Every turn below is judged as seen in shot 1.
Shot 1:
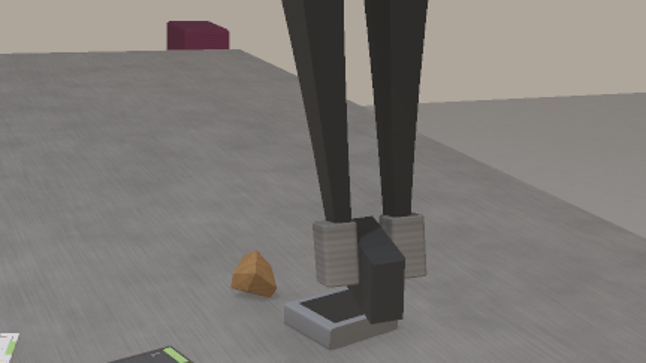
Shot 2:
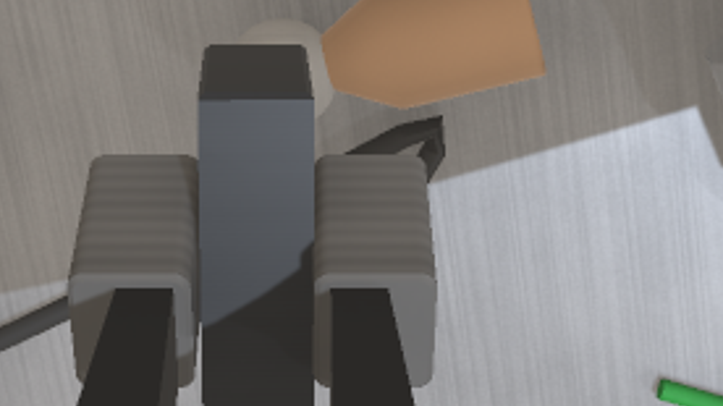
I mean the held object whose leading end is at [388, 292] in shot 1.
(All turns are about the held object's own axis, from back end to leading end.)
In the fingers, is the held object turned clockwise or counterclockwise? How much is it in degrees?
counterclockwise, 2°
